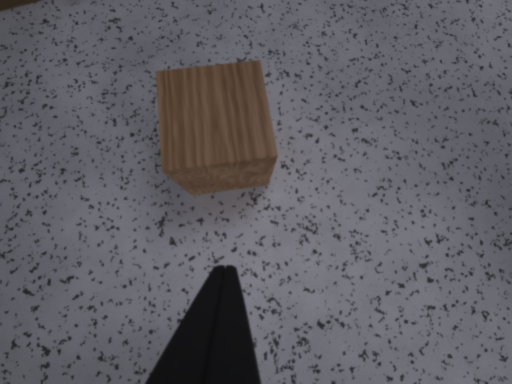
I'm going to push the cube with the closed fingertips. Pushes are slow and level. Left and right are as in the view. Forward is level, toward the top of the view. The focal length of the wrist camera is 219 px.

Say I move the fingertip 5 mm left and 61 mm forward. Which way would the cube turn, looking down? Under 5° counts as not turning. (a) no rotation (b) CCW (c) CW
a

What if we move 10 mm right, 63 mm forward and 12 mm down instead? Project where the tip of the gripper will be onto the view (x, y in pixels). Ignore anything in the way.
(250, 141)

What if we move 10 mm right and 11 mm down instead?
(250, 267)

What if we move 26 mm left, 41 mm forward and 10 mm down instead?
(177, 179)

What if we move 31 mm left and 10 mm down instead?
(157, 267)

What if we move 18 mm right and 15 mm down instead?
(267, 266)

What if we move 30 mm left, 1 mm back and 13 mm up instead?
(134, 278)
